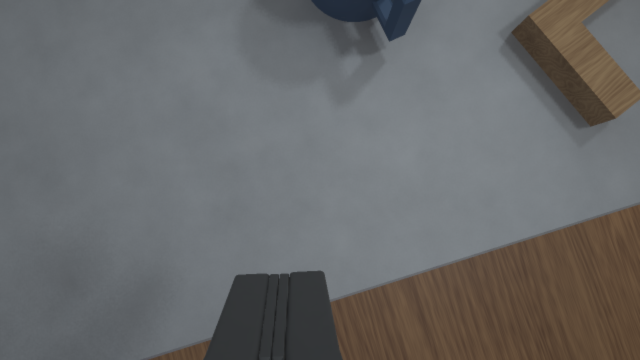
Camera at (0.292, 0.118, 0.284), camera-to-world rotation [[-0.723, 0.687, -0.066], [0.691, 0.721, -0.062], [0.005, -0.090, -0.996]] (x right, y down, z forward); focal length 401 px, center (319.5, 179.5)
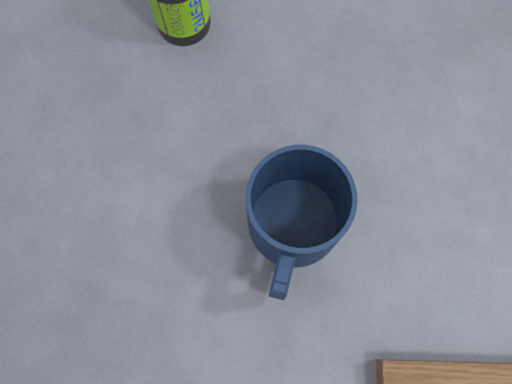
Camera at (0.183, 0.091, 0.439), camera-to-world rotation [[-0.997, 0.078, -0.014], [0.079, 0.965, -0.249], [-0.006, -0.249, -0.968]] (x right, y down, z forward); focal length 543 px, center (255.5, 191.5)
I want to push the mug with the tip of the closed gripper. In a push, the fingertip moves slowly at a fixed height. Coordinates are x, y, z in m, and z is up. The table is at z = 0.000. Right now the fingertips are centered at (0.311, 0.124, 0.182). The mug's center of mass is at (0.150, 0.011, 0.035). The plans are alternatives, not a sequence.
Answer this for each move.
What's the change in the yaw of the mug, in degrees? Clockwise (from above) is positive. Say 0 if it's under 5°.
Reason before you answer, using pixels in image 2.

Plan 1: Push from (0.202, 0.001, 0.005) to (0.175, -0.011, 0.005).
Center of mass: (295, 220)
Path: (228, 220) to (259, 203)
Looking along the push, its line passes 0.030 m left of the center of mass.
Pushing on the left turns it clockwise.
Answer: 21

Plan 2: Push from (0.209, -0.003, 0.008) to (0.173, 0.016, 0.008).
Center of mass: (295, 220)
Path: (218, 215) to (265, 235)
Looking along the push, its line passes 0.016 m right of the center of mass.
Pushing on the right turns it counterclockwise.
Answer: -17

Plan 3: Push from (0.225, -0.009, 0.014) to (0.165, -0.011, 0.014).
Center of mass: (295, 220)
Path: (198, 207) to (271, 200)
Looking along the push, its line passes 0.022 m left of the center of mass.
Pushing on the left turns it clockwise.
Answer: 20
